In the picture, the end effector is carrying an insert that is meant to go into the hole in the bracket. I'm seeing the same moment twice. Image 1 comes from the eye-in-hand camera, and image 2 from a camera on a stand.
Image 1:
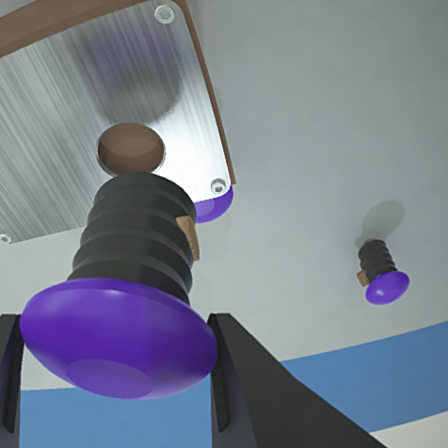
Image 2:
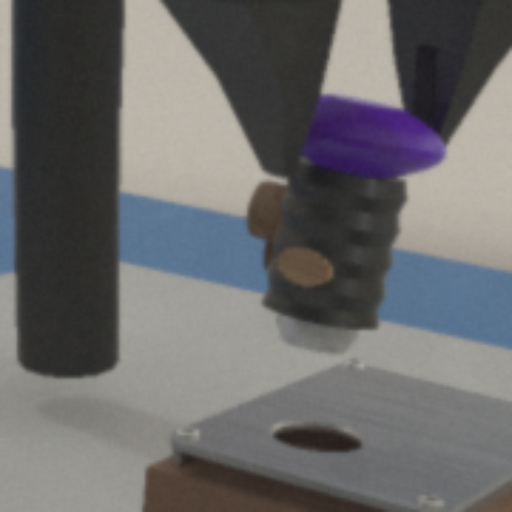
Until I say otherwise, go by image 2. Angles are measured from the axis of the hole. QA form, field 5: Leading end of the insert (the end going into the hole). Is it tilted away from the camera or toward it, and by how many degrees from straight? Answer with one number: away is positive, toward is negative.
-4°

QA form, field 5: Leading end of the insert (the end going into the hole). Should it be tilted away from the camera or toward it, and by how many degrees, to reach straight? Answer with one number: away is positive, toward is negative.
4°

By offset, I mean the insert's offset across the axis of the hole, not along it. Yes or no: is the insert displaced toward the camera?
Yes

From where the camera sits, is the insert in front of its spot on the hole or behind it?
in front
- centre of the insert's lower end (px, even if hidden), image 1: [147, 197]
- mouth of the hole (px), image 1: [130, 153]
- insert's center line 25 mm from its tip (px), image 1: [136, 251]
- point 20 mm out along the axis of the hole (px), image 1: [128, 184]
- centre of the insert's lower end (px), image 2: [313, 344]
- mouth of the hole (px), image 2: [318, 436]
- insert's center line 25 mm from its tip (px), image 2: [332, 255]
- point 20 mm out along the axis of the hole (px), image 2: [326, 368]
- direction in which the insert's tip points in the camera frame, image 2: [-0.19, 0.92, 0.34]
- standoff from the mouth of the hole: 0.0279 m
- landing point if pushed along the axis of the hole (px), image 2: [302, 440]
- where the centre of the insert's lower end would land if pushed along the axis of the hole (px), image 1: [148, 152]
